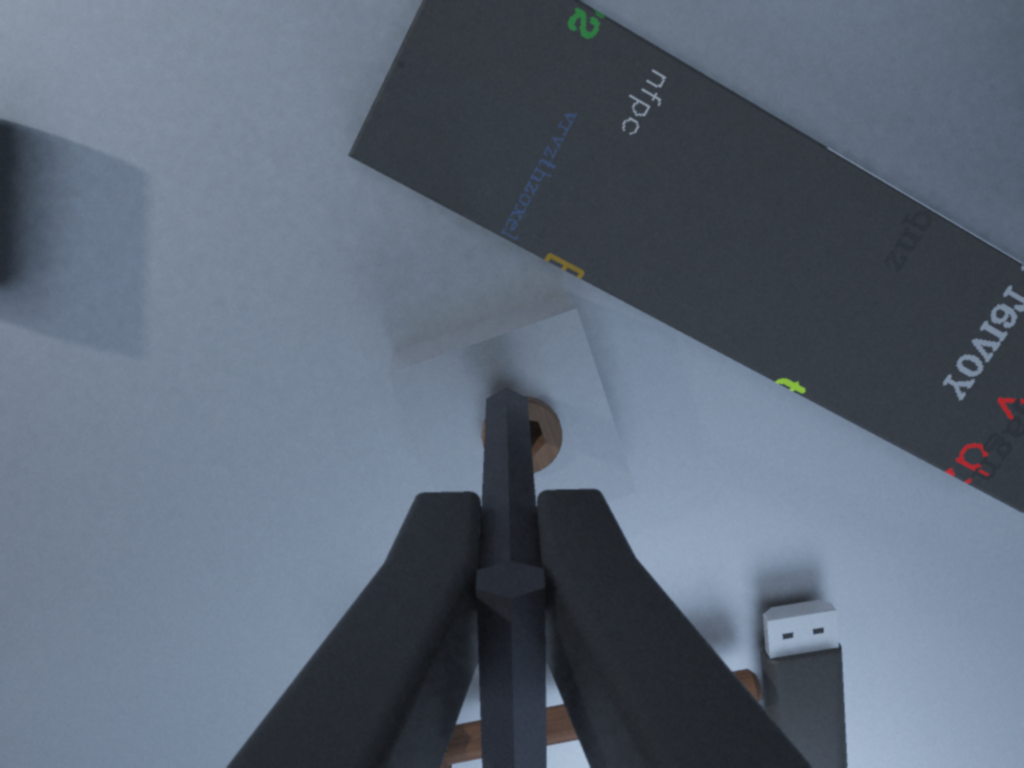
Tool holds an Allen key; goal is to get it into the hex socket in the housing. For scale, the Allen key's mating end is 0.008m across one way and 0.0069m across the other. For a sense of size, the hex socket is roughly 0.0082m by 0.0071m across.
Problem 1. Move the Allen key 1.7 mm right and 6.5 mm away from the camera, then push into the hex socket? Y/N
No. Tilt the Allen key's back end 3° right, pivoting on its tip. Twist it 18° counterclockwise, as seen from its back end. Then make that move, and push it straight in.
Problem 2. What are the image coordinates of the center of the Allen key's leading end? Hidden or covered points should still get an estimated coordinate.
(506, 408)
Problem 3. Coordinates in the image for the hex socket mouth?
(522, 438)
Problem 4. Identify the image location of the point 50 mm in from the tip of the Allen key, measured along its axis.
(509, 539)
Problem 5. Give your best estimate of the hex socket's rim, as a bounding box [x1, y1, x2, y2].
[500, 418, 545, 459]
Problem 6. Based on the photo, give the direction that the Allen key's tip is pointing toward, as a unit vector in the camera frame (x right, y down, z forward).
[-0.01, -0.29, 0.96]
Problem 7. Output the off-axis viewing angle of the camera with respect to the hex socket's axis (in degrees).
21°
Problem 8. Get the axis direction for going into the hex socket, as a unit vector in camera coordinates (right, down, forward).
[-0.06, -0.30, 0.95]
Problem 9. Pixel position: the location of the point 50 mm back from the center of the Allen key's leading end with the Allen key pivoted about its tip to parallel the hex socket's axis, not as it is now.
(529, 543)
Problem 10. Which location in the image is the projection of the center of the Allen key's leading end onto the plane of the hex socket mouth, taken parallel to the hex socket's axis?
(506, 405)
